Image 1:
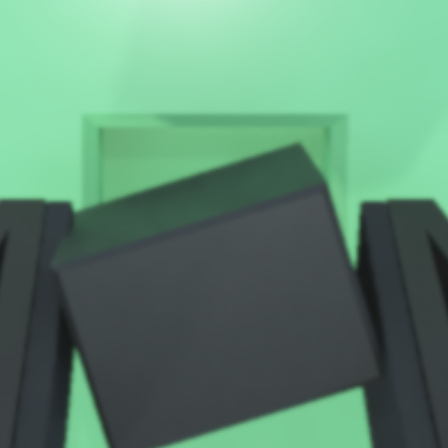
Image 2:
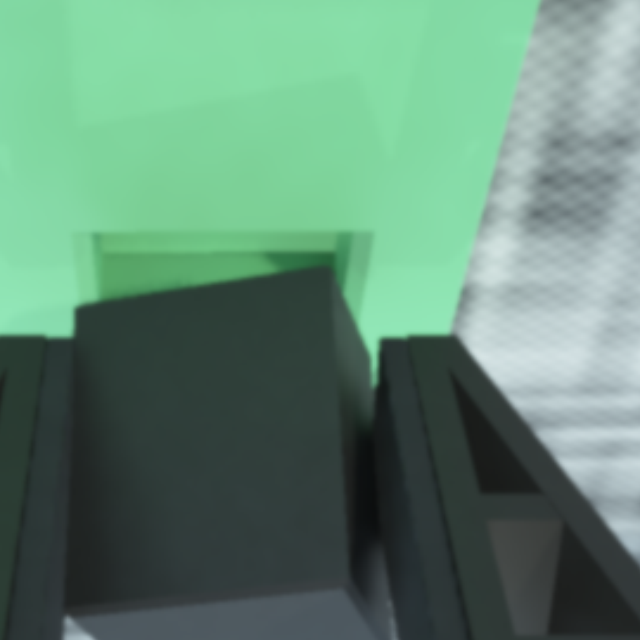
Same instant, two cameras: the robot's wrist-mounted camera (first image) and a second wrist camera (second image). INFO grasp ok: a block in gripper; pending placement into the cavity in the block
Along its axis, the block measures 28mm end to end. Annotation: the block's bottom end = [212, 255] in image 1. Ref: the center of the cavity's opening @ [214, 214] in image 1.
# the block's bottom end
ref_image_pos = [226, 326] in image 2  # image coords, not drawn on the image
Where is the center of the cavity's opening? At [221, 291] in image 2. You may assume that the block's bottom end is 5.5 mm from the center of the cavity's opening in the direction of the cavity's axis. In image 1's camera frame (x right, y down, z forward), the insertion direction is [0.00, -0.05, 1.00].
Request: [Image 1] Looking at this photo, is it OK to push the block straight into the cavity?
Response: No. Twist the block 17° clockwise, as seen from its rear end. Shift the block 3.1 mm toward the top of the picture. Then slide it straight in.
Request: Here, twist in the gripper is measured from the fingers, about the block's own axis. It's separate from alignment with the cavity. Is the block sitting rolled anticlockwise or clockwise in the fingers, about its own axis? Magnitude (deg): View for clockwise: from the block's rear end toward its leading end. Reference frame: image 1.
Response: Anticlockwise, 17°
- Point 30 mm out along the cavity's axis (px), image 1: [221, 277]
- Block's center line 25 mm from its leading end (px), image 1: [218, 316]
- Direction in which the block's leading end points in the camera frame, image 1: [0.00, -0.05, 1.00]
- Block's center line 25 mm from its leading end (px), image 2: [230, 602]
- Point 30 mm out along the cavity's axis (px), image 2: [227, 610]
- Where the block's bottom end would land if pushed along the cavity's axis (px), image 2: [225, 273]
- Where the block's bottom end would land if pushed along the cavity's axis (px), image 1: [211, 245]
